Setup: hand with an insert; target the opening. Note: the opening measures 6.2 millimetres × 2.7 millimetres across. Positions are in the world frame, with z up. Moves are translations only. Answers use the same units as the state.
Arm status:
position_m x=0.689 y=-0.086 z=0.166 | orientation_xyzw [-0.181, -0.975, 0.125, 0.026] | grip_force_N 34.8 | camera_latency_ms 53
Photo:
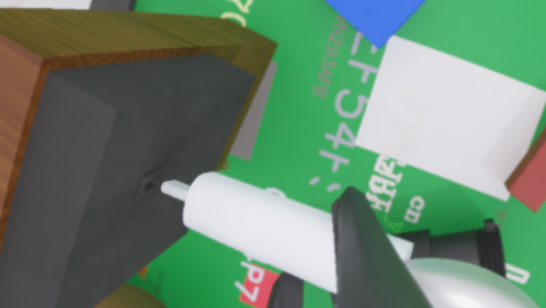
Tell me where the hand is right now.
x=0.689 y=-0.086 z=0.166
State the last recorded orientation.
[-0.181, -0.975, 0.125, 0.026]
